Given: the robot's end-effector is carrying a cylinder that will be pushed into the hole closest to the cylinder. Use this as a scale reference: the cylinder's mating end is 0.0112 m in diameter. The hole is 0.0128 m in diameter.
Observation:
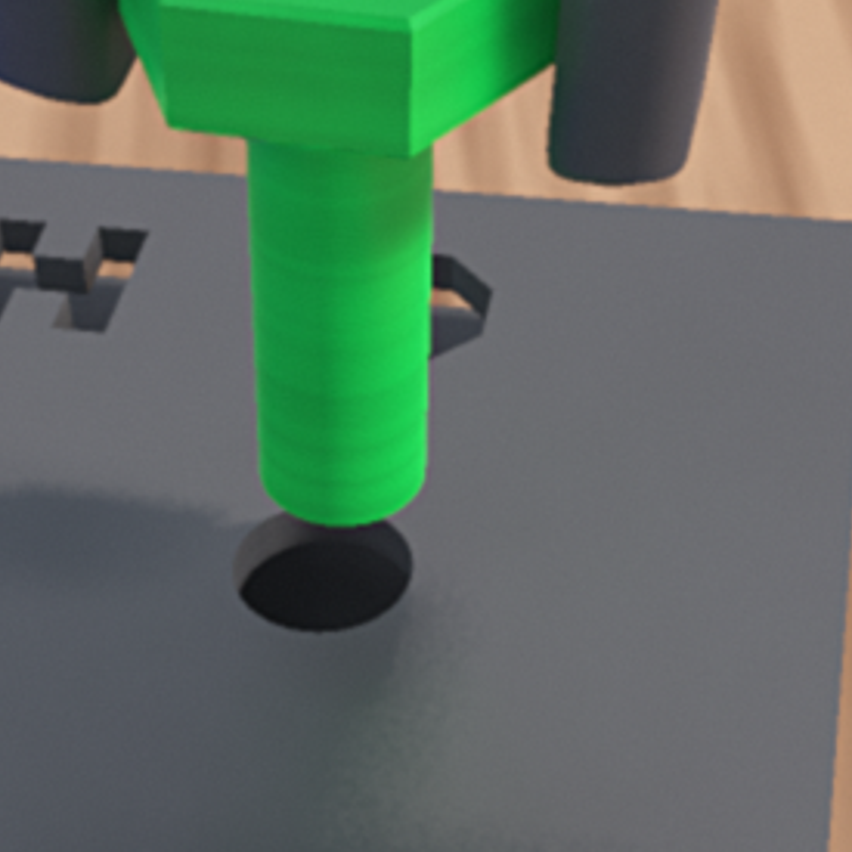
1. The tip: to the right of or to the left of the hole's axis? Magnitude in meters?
right, 0.0018 m
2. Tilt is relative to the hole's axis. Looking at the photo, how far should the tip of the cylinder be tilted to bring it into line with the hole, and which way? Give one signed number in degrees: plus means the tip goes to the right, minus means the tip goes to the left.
2°
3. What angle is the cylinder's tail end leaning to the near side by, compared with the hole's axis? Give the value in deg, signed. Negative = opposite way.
1
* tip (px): (341,467)
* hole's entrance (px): (322,566)
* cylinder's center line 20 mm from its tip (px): (340,231)
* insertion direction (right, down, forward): [0.10, 0.73, 0.68]
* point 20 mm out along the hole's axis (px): (306,348)
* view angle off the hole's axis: 45°
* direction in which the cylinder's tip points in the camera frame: [0.06, 0.72, 0.69]
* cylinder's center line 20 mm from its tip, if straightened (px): (326,230)
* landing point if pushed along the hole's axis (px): (347,561)
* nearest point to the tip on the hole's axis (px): (315,472)
